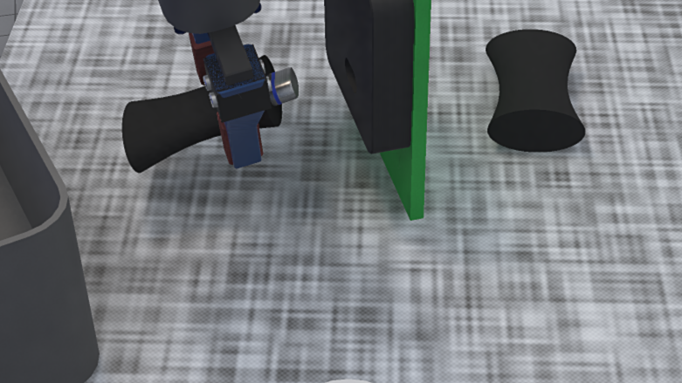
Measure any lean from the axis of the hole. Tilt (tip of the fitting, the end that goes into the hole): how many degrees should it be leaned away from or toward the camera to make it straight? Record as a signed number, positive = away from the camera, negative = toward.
21°
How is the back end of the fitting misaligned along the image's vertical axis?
Tilted down
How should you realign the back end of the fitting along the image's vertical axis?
Tilt it up
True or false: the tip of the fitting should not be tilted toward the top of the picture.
True
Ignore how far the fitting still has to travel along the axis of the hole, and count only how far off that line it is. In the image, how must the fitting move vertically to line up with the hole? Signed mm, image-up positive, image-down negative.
-1.1 mm
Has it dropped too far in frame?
No
